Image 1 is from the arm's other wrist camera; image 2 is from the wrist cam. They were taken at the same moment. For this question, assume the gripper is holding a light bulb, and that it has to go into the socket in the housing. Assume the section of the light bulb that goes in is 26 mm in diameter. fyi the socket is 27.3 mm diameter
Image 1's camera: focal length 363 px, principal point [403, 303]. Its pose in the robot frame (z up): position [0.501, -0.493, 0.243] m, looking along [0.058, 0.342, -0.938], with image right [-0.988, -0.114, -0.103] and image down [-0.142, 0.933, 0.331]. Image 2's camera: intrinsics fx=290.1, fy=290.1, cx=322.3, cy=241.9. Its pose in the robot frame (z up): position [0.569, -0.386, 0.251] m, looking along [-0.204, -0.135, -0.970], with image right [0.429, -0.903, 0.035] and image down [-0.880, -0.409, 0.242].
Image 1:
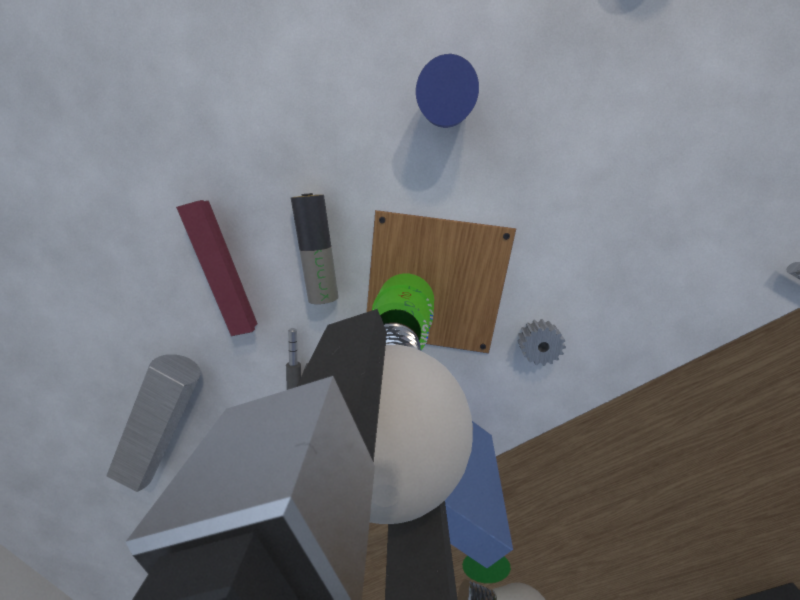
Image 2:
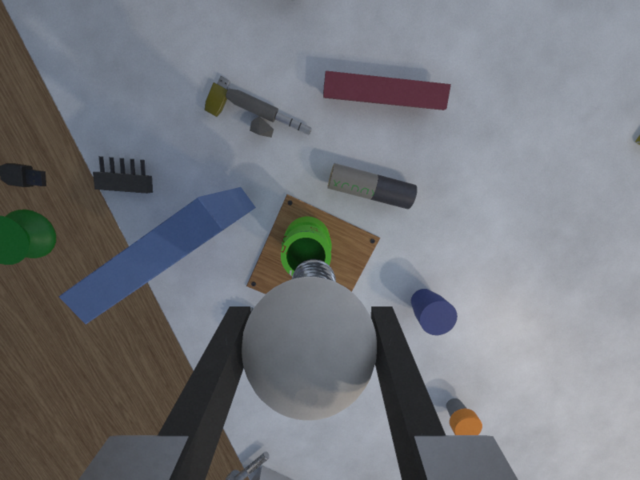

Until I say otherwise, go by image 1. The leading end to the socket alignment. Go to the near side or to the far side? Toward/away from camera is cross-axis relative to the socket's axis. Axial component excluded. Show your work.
Image 1: leading end at [393, 347], socket at [397, 331]
Image 2: leading end at [314, 278], socket at [306, 256]
Let g be the gap along the axis, d the offset away from image 1's camera, and s the offset to the right in image 1
s ≈ 0.4 mm
In image 1 it looks 7.4 mm out along the axis: 0.42 g + 0.91 d = 7.4
In image 2 it looks 12.8 mm out along the axis: 0.29 g - 0.47 d + 0.84 s = 12.8
Solving: g = 32.1 mm, d = -6.7 mm
Final answer: far side

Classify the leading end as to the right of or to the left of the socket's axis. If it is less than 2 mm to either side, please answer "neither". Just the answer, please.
neither

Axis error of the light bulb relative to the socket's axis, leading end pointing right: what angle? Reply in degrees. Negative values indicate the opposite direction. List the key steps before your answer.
Leading end at [393, 347]
50 mm back along its center line: [389, 412]
If it were straight, that would be at [374, 411]
The difference has a component of 14.5 px right
At about 2.9 px/mm, that's 14.5 / 2.9 = 5.0 mm
Its rear end leans asin(5.0 / 50) = 6° that way, so its leading end points left
Final answer: -6
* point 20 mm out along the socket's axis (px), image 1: [392, 347]
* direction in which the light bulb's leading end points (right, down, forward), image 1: [0.00, -0.33, 0.94]
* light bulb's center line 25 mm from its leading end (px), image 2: [312, 300]
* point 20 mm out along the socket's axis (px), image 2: [305, 265]
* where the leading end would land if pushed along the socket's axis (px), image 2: [313, 261]
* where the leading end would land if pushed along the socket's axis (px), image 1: [400, 321]

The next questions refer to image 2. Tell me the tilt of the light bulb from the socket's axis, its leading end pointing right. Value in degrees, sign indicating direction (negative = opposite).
2

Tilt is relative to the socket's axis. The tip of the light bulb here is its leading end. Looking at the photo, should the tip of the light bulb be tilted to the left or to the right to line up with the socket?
To the left.
